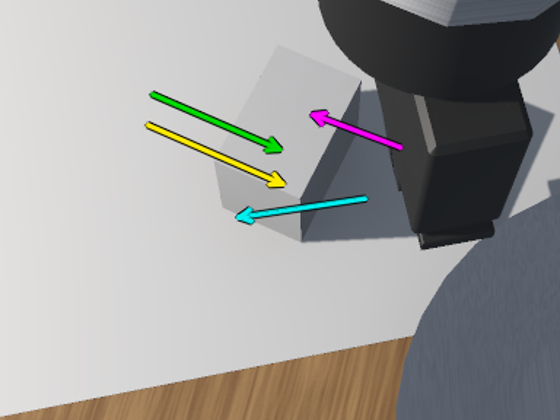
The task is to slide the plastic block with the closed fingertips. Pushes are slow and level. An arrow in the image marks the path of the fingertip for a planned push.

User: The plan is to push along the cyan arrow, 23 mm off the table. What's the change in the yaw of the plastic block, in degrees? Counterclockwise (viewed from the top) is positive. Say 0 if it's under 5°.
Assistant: -42
